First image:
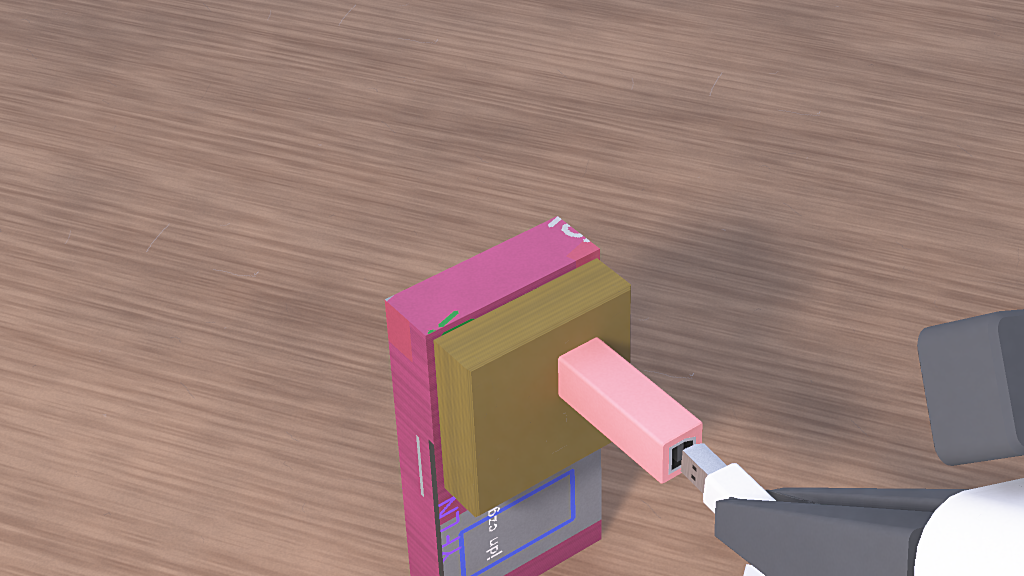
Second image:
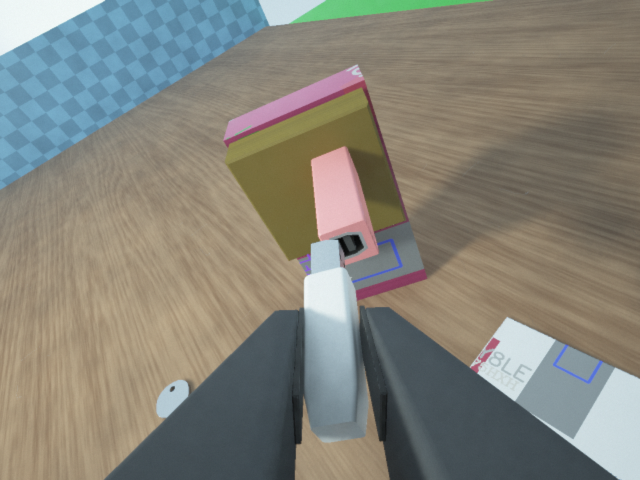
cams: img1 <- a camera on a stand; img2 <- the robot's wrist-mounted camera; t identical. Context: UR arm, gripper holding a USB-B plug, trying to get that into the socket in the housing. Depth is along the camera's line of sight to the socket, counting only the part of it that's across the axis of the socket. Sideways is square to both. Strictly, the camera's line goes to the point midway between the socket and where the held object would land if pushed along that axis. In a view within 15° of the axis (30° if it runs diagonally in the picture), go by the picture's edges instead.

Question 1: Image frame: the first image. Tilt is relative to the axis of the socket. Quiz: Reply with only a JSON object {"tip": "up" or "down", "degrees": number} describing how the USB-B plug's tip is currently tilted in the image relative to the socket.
{"tip": "up", "degrees": 4}
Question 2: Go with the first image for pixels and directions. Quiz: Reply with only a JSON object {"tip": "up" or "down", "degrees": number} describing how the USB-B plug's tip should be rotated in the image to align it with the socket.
{"tip": "down", "degrees": 4}
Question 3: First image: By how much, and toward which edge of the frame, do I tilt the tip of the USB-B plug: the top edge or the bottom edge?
4° toward the bottom edge
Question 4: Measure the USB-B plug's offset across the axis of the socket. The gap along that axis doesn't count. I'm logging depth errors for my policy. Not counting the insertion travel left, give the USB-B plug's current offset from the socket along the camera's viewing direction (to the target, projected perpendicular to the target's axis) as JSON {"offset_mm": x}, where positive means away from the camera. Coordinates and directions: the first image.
{"offset_mm": -10}
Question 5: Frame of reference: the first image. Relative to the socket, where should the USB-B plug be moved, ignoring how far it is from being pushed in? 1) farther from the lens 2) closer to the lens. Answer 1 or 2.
1
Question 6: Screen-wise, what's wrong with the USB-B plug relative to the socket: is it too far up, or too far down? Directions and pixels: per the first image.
It's too far up on the screen.
